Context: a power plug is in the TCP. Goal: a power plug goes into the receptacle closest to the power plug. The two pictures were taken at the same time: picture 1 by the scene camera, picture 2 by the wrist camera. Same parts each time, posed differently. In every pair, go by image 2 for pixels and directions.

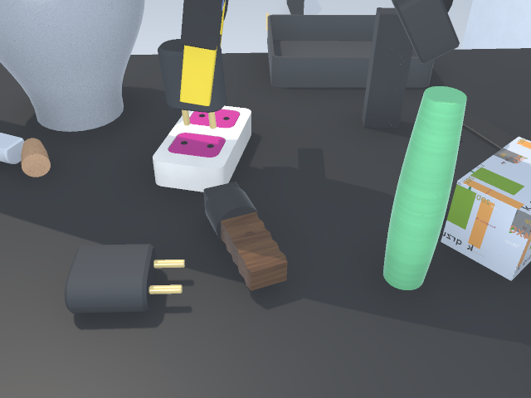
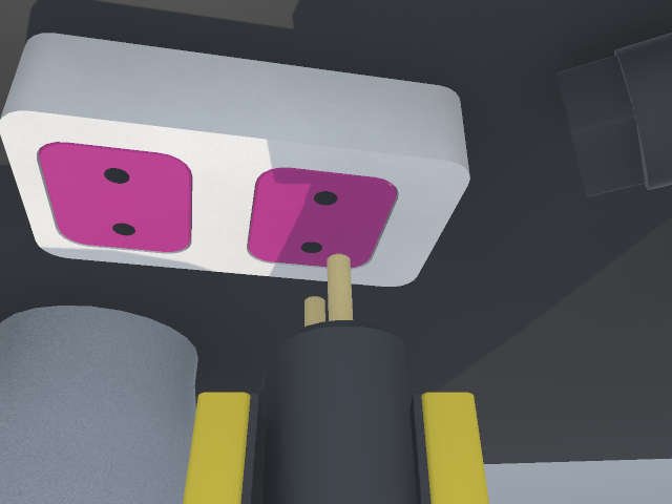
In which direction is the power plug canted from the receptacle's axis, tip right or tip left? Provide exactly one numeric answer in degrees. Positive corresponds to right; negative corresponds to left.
-2

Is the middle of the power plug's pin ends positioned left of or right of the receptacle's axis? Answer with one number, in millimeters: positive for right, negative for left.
1.7

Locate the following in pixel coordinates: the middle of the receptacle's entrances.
[318, 224]

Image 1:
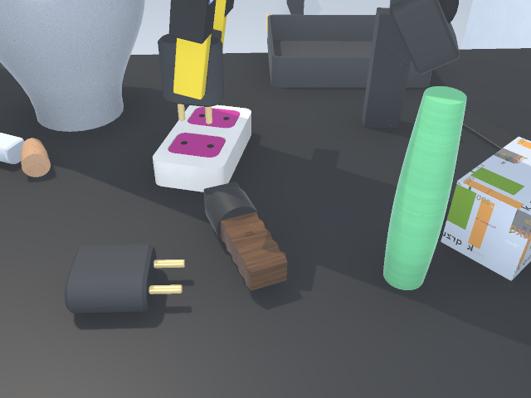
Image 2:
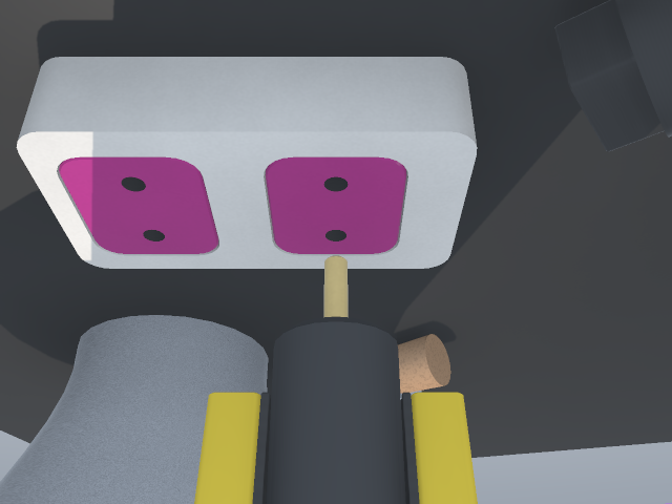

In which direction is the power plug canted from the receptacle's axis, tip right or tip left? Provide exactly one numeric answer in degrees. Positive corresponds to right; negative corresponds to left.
0

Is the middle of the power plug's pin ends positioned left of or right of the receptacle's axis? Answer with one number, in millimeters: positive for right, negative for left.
0.0

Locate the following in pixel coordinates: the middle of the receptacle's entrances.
[336, 211]

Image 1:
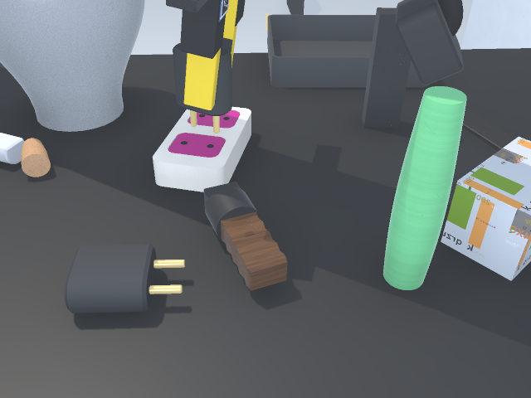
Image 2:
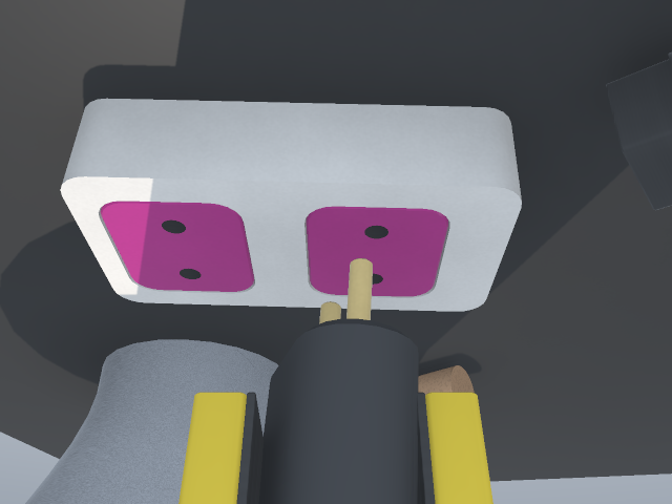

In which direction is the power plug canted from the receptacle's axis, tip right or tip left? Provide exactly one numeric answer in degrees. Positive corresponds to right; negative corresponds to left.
2

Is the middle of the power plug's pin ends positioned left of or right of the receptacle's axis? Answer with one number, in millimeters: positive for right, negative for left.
-5.9

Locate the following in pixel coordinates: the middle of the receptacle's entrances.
[374, 256]
